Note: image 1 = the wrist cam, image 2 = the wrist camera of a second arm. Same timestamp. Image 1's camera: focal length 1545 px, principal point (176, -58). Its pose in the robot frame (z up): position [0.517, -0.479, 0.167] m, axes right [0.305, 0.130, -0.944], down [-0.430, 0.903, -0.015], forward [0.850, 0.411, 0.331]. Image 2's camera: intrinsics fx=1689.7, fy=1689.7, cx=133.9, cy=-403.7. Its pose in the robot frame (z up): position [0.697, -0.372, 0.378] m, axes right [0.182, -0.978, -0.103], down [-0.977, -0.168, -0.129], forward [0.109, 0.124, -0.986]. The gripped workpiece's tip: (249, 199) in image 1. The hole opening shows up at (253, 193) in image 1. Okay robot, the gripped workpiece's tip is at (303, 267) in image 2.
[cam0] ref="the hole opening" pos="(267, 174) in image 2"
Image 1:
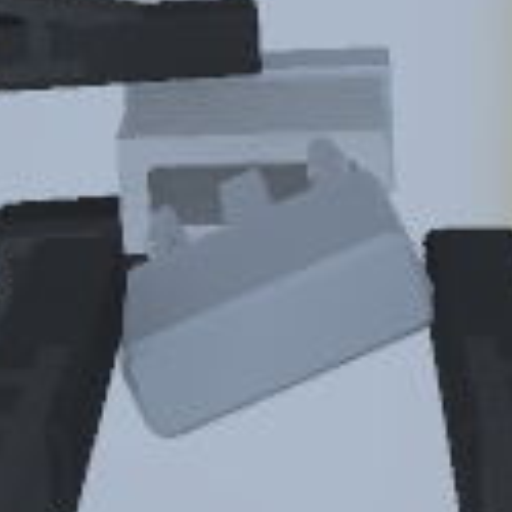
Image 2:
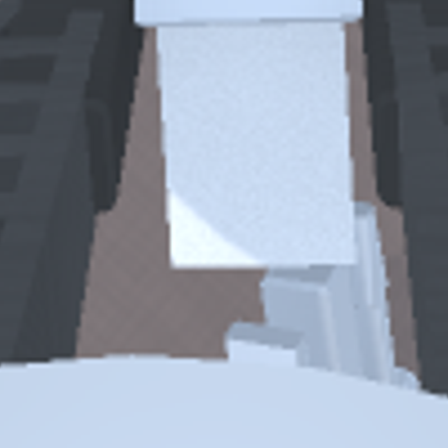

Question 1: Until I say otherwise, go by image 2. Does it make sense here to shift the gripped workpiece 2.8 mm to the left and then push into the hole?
No. Swing the gripped workpiece's tail end 5 degrees to the left and 6 degrees nearer to the camera, pivoting on its tip. Roll it 21 degrees clockwise, as seen from its tail end. Then make that move, and push it straight in.
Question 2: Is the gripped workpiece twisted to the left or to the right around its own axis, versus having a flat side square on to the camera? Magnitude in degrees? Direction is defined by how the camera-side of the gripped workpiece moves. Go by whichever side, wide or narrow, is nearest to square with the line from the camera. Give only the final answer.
Left, 25 degrees
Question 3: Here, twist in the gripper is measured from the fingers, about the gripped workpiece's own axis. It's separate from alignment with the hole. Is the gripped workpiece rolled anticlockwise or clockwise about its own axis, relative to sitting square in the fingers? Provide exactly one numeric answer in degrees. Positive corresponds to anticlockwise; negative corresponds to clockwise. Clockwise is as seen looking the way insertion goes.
21
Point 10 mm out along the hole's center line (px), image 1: (250, 225)
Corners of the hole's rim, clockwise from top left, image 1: (146, 165), (358, 159), (361, 220), (150, 226)
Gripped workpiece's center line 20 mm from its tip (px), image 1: (262, 258)
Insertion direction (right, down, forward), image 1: [0.08, -0.22, 0.97]
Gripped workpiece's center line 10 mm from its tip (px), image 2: (317, 363)
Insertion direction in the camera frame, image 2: [-0.06, -0.99, -0.11]
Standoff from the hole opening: 8.9 mm
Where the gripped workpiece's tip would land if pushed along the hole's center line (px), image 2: (297, 173)
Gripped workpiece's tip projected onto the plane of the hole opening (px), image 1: (252, 171)
